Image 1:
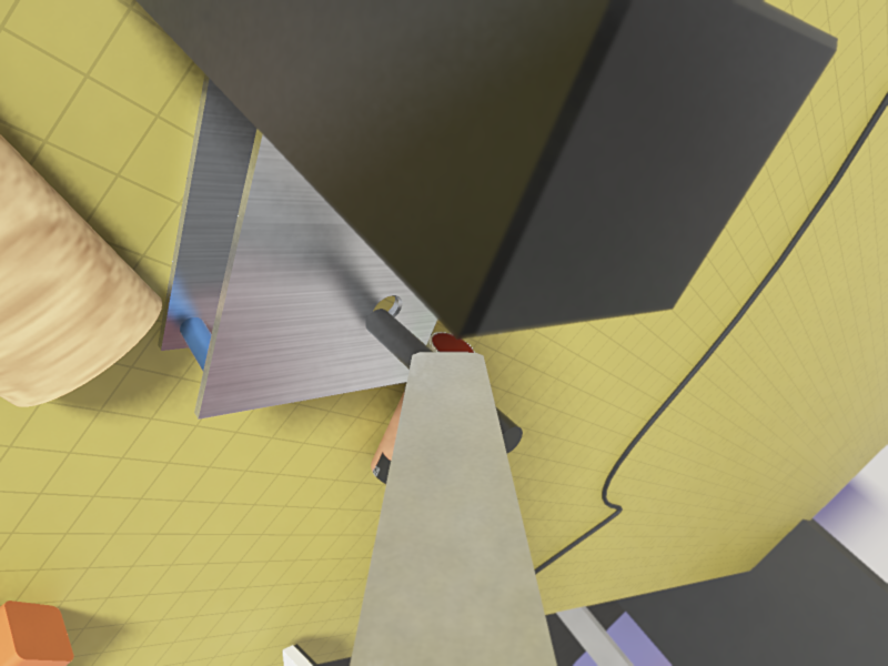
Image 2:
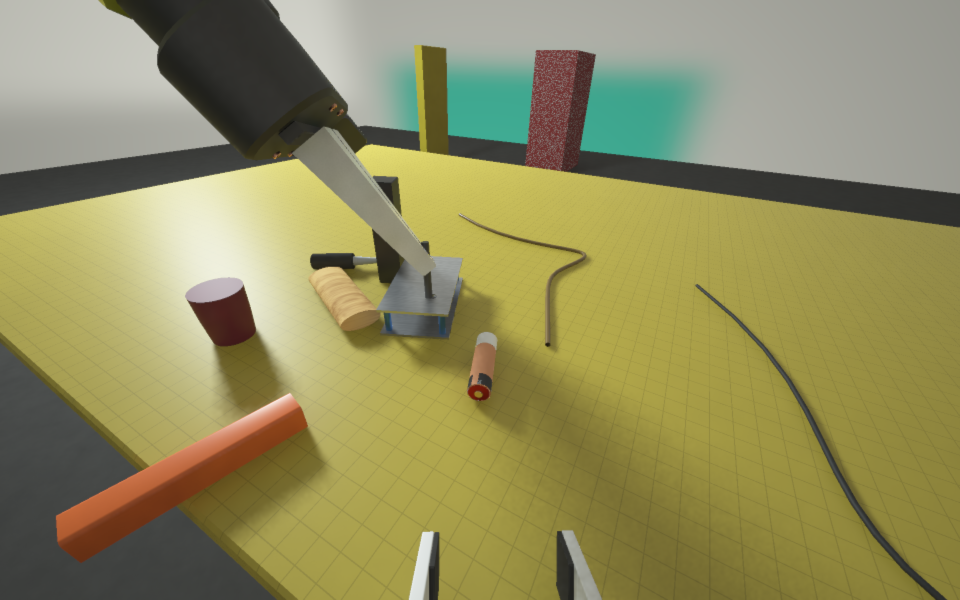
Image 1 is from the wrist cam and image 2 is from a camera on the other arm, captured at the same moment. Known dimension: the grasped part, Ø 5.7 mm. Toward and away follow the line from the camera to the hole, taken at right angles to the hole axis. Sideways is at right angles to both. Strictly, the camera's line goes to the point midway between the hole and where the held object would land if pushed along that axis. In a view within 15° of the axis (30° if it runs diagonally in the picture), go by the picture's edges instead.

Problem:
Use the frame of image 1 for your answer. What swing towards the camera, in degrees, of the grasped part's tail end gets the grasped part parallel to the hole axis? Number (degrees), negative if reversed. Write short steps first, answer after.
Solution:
If it were straight, the grasped part would be seen about 52° from end-on
It's seen about 44° from end-on
Its tail end leans 52 - 44 = 8° nearer to the camera, so its tip points further from the camera
Answer: -8

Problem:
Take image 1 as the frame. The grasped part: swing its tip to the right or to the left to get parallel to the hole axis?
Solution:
Right

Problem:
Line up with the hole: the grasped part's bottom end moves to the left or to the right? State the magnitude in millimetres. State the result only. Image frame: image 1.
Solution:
Right, 3.0 mm

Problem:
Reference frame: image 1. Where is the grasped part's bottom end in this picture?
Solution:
(377, 320)

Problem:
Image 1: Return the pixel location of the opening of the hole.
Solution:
(387, 309)

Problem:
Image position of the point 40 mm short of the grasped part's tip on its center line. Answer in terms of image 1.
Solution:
(502, 434)

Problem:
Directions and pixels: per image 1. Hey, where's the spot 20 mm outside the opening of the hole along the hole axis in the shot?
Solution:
(442, 371)

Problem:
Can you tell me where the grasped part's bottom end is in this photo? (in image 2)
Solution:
(428, 297)

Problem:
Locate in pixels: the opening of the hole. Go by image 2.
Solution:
(432, 296)

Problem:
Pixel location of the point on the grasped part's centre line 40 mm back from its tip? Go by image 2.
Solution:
(425, 244)

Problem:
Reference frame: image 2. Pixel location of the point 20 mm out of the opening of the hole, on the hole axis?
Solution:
(430, 272)

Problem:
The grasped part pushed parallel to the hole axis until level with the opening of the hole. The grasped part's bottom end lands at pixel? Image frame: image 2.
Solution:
(428, 297)

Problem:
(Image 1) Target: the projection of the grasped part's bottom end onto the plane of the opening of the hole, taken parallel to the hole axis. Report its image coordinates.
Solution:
(376, 319)
